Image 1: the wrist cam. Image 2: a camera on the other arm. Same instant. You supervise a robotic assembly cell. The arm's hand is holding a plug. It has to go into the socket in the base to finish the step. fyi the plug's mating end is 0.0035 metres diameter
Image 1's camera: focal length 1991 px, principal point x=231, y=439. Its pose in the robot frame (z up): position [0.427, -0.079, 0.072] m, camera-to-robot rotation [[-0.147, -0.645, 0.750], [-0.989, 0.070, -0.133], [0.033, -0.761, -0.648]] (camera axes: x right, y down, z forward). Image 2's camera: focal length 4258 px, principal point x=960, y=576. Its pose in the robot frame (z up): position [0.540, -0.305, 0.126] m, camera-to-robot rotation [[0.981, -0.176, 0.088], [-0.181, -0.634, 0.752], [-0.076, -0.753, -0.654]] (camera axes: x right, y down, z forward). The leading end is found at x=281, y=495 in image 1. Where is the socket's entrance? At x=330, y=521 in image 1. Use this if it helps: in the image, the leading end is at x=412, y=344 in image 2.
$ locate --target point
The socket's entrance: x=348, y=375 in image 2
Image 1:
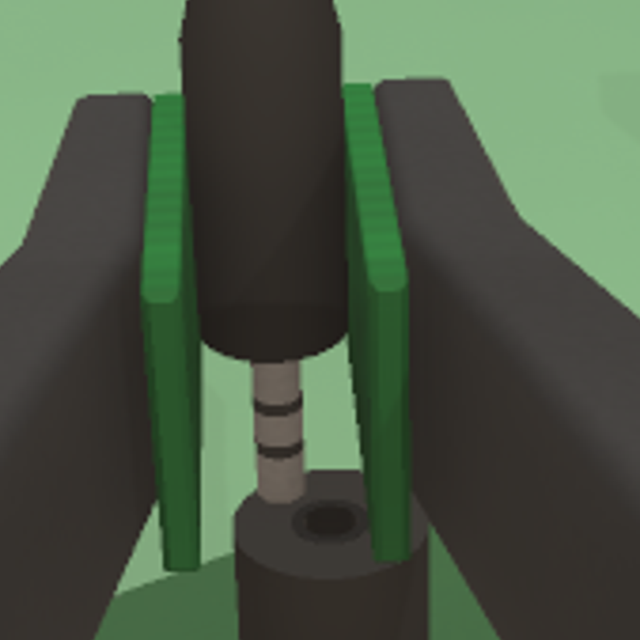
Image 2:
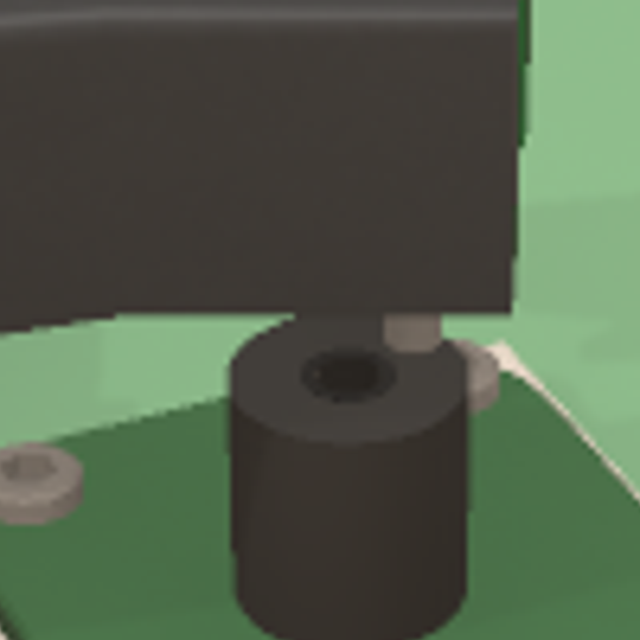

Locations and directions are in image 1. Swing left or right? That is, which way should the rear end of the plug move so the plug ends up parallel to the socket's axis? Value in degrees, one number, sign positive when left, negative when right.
0

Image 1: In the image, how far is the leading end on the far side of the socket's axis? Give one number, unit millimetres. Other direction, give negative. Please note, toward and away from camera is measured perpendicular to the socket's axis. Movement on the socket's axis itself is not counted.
3

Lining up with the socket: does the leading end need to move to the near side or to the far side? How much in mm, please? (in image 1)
3 mm to the near side

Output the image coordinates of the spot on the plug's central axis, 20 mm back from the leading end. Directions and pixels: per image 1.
x=270, y=248

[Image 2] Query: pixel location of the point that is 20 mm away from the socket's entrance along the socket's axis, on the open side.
x=345, y=74

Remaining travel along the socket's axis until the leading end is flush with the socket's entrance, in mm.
0 mm

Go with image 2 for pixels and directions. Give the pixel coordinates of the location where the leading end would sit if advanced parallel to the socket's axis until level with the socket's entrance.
x=412, y=346

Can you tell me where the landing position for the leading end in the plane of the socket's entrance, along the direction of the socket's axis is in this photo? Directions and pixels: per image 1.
x=281, y=496

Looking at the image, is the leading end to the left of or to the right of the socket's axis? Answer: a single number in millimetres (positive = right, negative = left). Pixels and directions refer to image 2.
4
